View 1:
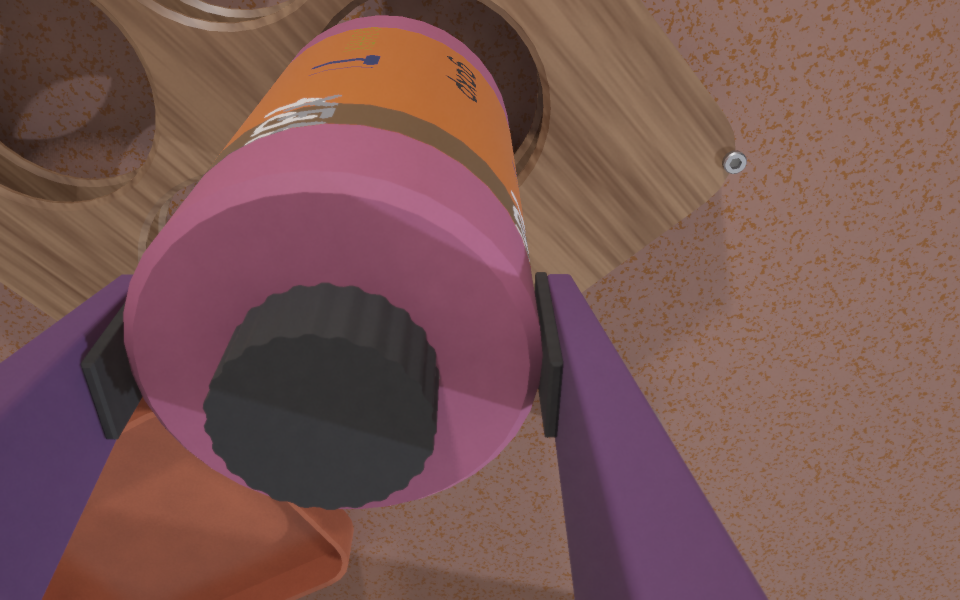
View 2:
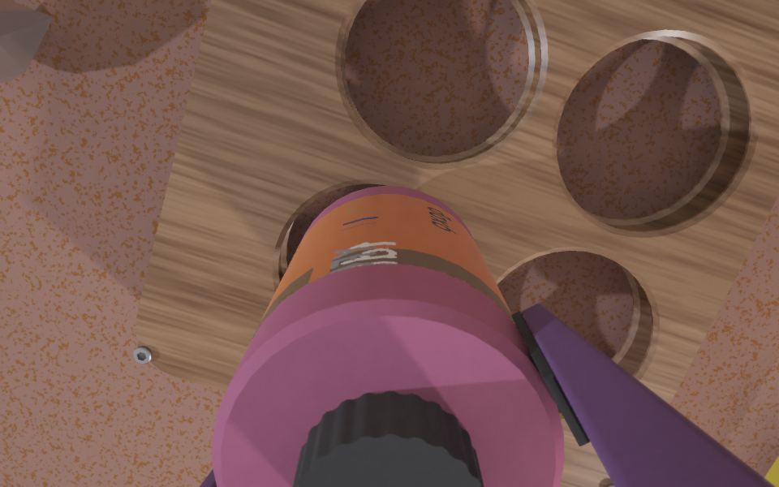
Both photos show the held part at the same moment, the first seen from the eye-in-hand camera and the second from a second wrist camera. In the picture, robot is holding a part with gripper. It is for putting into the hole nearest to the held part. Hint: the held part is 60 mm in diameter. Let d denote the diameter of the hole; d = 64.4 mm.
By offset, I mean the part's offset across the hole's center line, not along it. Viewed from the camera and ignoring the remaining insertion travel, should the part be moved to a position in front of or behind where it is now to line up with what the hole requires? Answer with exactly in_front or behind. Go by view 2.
behind
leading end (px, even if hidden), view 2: [387, 275]
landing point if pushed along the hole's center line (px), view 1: [396, 117]

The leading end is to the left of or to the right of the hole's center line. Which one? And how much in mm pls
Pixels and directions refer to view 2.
6.4 mm right

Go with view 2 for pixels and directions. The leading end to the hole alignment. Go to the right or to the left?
left
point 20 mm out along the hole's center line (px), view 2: [367, 295]
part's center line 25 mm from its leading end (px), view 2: [388, 304]
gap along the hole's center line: 15.1 mm
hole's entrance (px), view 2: [369, 274]
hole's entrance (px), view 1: [426, 113]
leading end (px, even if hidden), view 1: [391, 136]
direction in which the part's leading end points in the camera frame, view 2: [0.00, -0.28, 0.96]
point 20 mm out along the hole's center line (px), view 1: [422, 138]
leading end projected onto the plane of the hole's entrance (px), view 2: [387, 261]

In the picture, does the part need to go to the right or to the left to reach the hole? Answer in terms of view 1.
It needs to go to the right.

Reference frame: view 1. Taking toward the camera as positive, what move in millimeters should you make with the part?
2.9 mm
